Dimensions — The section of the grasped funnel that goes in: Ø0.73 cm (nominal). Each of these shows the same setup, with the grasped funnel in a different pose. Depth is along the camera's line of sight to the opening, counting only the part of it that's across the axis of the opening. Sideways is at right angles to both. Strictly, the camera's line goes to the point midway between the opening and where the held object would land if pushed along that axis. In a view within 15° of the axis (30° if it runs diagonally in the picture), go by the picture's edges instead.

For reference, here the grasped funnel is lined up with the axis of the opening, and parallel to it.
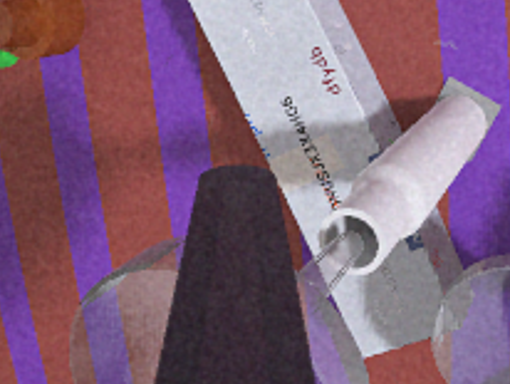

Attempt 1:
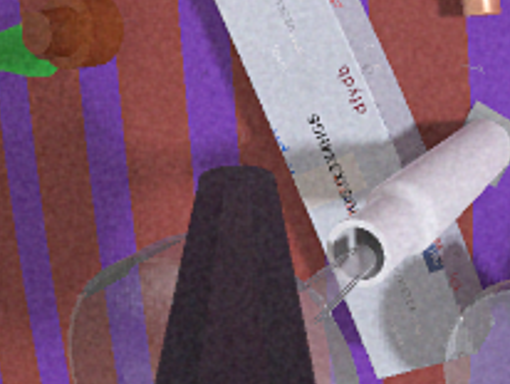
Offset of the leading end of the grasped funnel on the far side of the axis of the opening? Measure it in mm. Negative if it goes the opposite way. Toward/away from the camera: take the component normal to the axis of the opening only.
-1.1
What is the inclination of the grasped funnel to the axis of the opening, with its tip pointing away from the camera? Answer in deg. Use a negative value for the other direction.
0
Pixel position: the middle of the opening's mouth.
(358, 253)

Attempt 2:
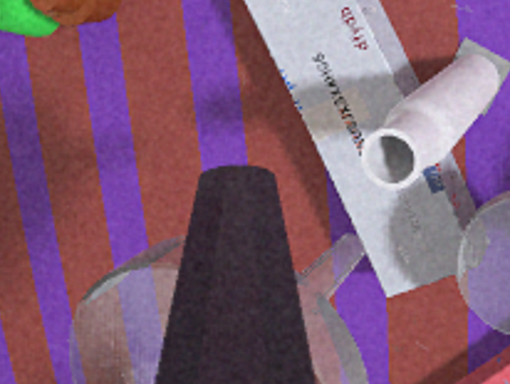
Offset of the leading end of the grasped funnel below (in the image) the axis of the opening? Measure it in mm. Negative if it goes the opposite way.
10.3
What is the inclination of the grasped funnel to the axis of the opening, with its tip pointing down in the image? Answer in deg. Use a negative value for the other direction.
1
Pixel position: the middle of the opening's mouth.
(390, 159)

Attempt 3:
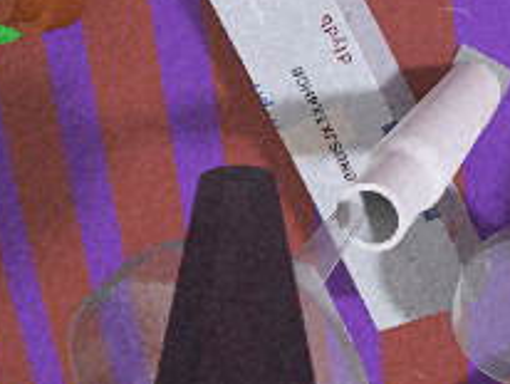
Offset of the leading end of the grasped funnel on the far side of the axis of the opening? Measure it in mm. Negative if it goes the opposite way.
2.1
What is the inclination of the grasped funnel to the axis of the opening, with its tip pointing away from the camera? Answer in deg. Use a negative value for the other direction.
-3
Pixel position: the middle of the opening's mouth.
(370, 217)

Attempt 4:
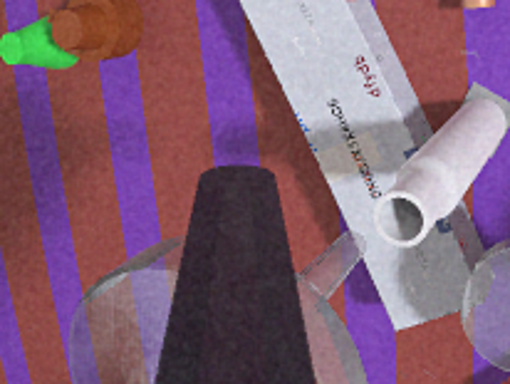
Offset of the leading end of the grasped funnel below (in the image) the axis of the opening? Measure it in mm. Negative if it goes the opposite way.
-7.9
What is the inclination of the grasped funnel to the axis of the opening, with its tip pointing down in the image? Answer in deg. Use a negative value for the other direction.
0
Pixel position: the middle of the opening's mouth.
(400, 219)

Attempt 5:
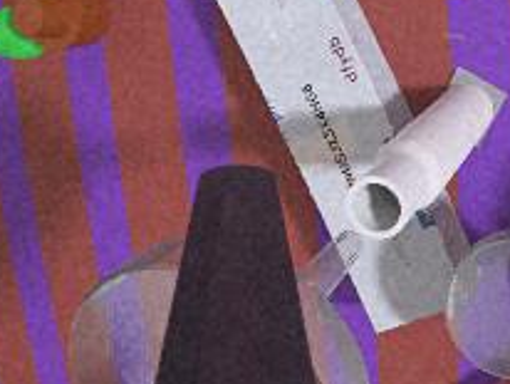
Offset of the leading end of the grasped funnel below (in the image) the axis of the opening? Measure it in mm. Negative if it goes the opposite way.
1.6
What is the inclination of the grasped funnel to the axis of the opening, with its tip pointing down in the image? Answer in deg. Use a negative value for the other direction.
0
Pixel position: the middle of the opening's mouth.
(376, 207)

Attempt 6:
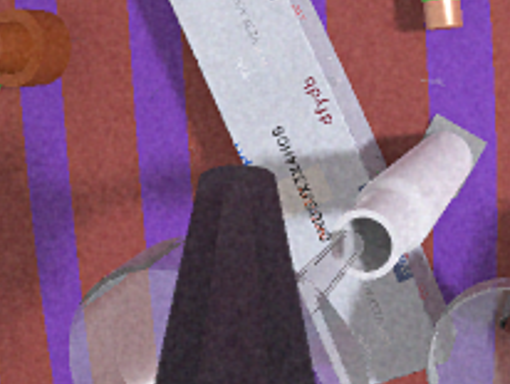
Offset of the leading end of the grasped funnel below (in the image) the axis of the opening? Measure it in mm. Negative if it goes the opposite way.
0.0
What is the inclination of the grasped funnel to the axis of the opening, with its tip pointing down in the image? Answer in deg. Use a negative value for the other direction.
-7
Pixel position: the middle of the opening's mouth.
(364, 244)

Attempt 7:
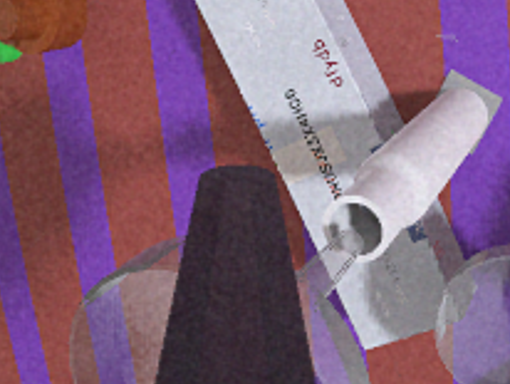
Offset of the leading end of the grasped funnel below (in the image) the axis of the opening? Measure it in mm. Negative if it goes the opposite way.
1.8
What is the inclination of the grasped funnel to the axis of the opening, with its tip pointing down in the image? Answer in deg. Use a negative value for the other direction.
0
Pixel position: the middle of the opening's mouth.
(355, 229)
